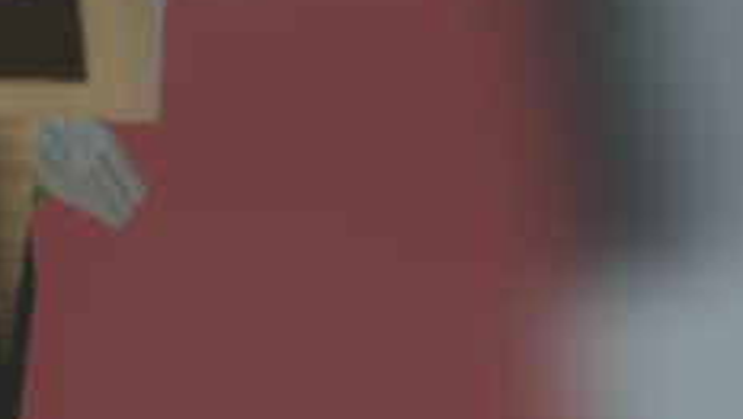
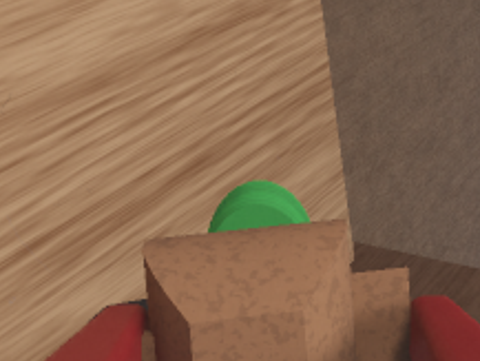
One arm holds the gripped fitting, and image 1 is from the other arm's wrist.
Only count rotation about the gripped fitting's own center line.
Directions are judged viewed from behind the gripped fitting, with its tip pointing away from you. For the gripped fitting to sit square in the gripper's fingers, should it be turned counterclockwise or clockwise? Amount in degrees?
clockwise, 5°
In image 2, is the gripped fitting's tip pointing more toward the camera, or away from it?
away
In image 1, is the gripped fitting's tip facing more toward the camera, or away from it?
toward
